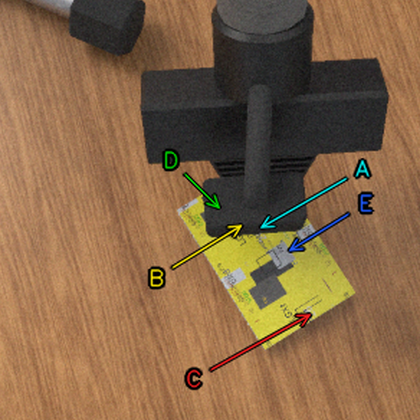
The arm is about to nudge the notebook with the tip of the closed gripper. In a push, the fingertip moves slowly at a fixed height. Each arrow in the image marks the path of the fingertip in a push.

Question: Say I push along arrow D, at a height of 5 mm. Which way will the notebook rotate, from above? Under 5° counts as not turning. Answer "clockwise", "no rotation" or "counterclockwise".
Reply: no rotation
